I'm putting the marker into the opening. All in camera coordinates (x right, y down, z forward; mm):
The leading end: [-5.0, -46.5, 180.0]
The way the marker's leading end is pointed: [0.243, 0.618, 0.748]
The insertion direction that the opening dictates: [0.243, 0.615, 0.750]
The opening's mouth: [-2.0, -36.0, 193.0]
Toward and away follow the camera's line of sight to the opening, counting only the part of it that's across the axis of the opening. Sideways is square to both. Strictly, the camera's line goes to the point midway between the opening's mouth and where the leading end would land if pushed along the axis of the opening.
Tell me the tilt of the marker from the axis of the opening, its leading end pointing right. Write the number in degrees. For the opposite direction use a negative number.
0.0
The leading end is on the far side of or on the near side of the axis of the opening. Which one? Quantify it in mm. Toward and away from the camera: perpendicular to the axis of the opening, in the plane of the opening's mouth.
0 mm
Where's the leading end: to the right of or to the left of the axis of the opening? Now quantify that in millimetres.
1 mm right
